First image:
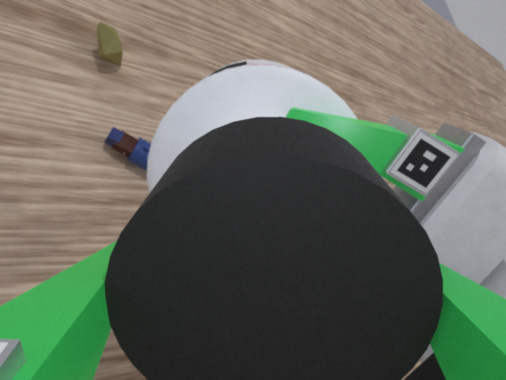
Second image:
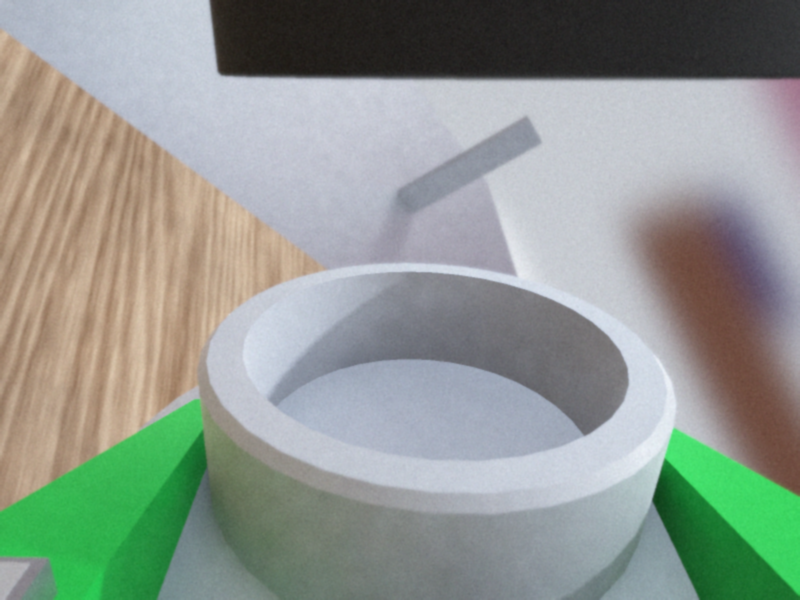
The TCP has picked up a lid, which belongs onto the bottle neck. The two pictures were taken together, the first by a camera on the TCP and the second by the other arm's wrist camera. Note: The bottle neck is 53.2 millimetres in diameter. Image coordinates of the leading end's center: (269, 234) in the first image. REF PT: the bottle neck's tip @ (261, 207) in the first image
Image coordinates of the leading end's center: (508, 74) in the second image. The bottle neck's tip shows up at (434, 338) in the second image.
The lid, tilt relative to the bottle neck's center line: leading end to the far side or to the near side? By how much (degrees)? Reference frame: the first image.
1° to the near side
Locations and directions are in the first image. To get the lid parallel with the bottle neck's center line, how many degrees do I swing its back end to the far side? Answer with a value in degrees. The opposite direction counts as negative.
-1
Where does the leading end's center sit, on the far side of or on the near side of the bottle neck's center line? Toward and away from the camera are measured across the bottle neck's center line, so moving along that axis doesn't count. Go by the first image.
near side
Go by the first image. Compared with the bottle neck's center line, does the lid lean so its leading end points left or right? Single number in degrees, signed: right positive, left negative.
+3
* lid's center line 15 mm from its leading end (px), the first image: (270, 271)
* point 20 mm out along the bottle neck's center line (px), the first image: (264, 238)
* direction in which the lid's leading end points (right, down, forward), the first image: [0.03, -0.39, 0.92]
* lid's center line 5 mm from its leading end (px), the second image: (511, 20)
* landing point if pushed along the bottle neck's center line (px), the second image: (478, 329)
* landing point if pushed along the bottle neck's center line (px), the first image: (263, 189)
